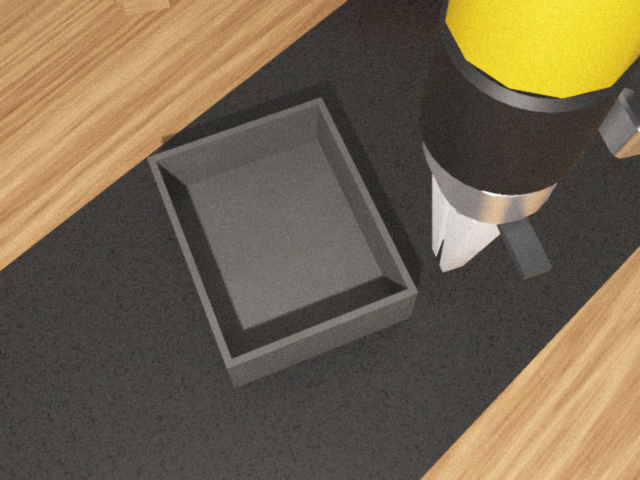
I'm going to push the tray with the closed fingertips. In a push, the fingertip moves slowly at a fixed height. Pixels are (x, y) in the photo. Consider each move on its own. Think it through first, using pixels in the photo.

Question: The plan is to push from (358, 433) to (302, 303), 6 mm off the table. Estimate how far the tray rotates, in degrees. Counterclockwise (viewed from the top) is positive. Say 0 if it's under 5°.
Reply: Center of mass: (279, 242)
Looking along the push, its line passes 1 mm left of the center of mass.
That leaves almost no lever to turn it.
Answer: 0

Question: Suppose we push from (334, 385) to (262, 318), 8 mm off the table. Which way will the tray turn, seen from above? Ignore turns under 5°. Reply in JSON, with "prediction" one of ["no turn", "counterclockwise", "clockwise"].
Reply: Center of mass: (279, 242)
Looking along the push, its line passes 38 mm left of the center of mass.
Pushing on the left turns it clockwise.
Answer: {"prediction": "clockwise"}

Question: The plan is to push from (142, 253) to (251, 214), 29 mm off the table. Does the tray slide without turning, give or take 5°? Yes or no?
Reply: Center of mass: (279, 242)
Looking along the push, its line passes 17 mm left of the center of mass.
Pushing on the left turns it clockwise.
Answer: No

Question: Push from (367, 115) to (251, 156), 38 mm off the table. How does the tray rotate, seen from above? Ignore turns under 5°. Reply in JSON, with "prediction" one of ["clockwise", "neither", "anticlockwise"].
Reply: Center of mass: (279, 242)
Looking along the push, its line passes 47 mm right of the center of mass.
Pushing on the right turns it counterclockwise.
Answer: {"prediction": "anticlockwise"}

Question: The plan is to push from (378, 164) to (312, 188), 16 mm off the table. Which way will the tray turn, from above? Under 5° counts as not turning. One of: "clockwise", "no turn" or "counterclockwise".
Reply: Center of mass: (279, 242)
Looking along the push, its line passes 25 mm right of the center of mass.
Pushing on the right turns it counterclockwise.
Answer: counterclockwise

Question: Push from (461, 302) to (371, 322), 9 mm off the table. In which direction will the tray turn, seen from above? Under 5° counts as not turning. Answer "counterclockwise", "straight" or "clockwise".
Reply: Center of mass: (279, 242)
Looking along the push, its line passes 56 mm left of the center of mass.
Pushing on the left turns it clockwise.
Answer: clockwise

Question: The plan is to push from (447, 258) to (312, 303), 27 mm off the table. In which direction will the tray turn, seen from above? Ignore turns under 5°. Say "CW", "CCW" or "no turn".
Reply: Center of mass: (279, 242)
Looking along the push, its line passes 45 mm left of the center of mass.
Pushing on the left turns it clockwise.
Answer: CW

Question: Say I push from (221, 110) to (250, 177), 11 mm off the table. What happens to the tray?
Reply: Center of mass: (279, 242)
The line of the push goes through the center of mass.
That leaves almost no lever to turn it.
Answer: It slides along with almost no turn.
